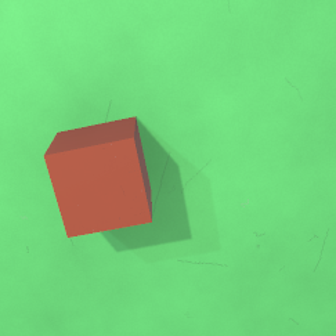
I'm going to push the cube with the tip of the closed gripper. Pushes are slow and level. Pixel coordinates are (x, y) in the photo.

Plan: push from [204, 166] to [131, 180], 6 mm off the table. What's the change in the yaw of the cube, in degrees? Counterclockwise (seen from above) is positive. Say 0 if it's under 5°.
-15
